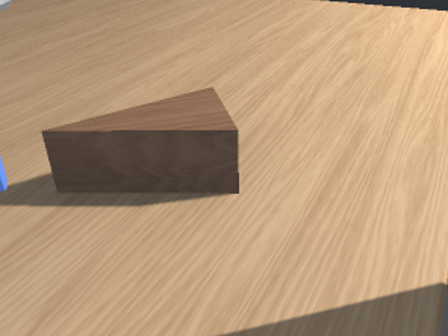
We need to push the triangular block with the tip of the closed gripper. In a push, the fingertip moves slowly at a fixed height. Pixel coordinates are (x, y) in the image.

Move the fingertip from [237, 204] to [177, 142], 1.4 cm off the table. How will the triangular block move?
It slides, and turns counterclockwise by about 40° (seen from above).
